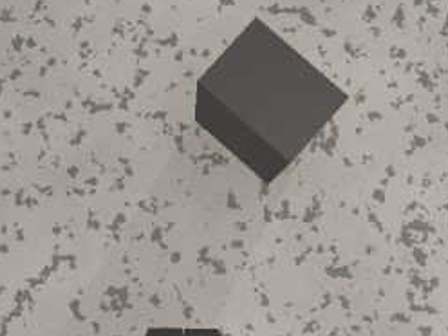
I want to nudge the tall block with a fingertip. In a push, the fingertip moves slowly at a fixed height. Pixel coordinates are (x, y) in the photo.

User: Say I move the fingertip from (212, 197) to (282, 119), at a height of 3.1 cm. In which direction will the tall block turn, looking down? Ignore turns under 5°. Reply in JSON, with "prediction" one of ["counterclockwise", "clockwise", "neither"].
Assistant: {"prediction": "counterclockwise"}
